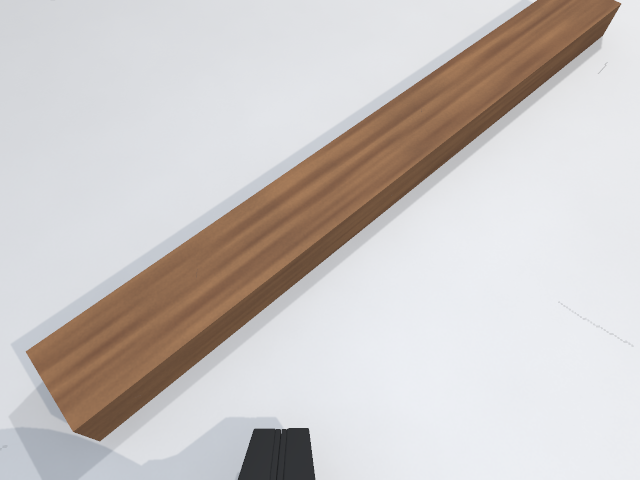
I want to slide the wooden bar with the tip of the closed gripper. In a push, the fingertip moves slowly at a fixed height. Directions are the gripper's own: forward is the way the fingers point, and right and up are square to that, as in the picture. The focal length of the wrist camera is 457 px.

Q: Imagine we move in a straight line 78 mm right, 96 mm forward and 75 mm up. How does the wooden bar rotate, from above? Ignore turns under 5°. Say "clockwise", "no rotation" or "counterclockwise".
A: no rotation
